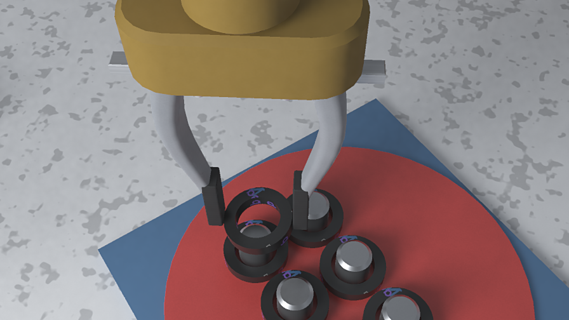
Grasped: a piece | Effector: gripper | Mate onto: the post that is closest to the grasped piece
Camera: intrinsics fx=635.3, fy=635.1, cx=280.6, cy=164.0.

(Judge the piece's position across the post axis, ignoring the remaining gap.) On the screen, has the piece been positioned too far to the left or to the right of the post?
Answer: It has been positioned too far to the right.
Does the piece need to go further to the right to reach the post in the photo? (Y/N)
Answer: N
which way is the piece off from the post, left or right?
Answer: right
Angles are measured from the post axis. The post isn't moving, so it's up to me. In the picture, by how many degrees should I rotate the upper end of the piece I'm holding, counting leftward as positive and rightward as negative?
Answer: -6.8°
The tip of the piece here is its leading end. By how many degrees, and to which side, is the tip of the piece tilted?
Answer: 6.8° to the right
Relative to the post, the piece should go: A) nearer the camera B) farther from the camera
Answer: A
